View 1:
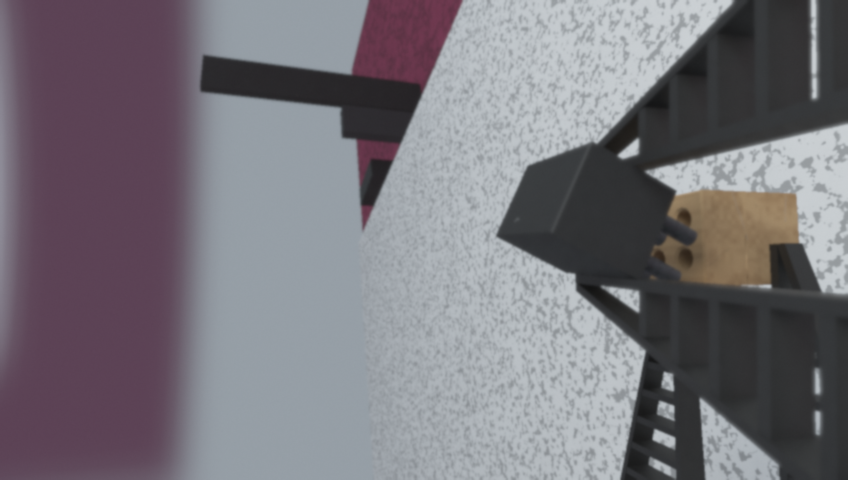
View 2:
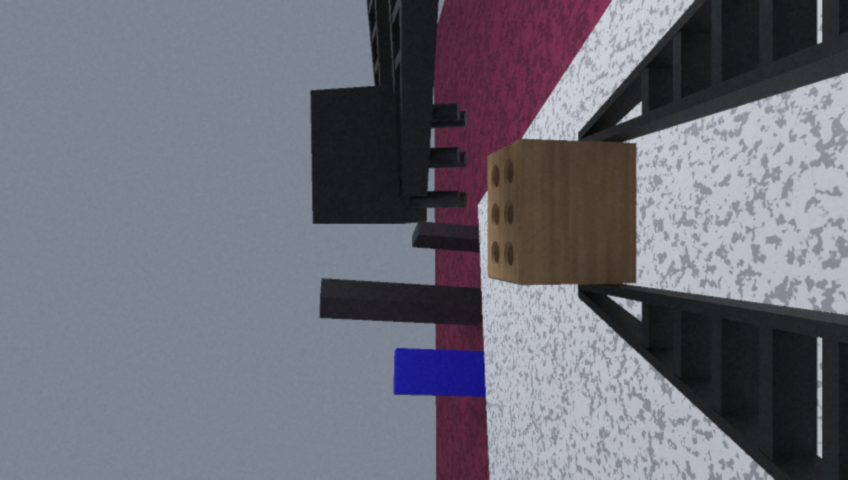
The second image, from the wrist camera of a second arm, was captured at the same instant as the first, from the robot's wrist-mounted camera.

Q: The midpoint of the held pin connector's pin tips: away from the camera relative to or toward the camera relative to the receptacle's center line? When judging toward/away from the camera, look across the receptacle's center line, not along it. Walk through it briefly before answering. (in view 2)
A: View 2: leading end at (462, 157), receptacle at (501, 214)
View 1: leading end at (653, 257), receptacle at (656, 241)
Let g be the gap along the axis, d the offset away from view 2's camera, and s the offset downward in view 2
s ≈ -11.0 mm
In view 2 it looks 7.6 mm out along the axis: 0.94 g + 0.33 d + 0.02 s = 7.6
In view 1 it looks 3.1 mm across the axis (down is positive): -1.0 d - 0.03 s = 3.1
Solving: g = 9.3 mm, d = -2.8 mm
Answer: toward
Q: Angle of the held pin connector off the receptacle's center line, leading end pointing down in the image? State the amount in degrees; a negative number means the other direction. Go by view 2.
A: -2
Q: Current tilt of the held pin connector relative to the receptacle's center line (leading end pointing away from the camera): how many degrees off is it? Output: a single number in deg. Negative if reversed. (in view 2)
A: -25
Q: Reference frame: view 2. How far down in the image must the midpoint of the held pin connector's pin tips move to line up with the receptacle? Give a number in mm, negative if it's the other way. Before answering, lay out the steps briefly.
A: Leading end at (462, 157), receptacle at (501, 214)
Gap along the axis ≈ 9.3 mm
Pushed straight in, it lands at (508, 159)
Its miss has a component of 55.6 px up in the image
Scale that way ≈ 5.07 px/mm
Offset = 55.6 / 5.07 = 11.0 mm
Answer: +11.0
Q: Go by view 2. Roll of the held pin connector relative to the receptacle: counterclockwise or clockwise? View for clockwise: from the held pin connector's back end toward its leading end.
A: clockwise
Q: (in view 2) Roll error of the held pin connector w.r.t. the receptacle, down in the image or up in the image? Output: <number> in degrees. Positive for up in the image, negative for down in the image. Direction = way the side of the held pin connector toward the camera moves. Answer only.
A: -3
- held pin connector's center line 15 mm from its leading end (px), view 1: (591, 223)
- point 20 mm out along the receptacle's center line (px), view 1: (575, 240)
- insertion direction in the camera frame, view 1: [0.97, 0.01, 0.24]
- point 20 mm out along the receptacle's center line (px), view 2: (403, 213)
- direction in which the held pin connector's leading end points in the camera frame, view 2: [0.97, 0.01, -0.25]
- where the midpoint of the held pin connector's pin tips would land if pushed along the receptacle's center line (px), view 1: (693, 257)
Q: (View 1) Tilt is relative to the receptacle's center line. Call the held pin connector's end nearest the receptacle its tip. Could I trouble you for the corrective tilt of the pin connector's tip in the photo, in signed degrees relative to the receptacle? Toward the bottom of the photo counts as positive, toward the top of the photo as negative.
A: -25°
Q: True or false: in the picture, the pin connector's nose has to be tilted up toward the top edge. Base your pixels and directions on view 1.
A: True
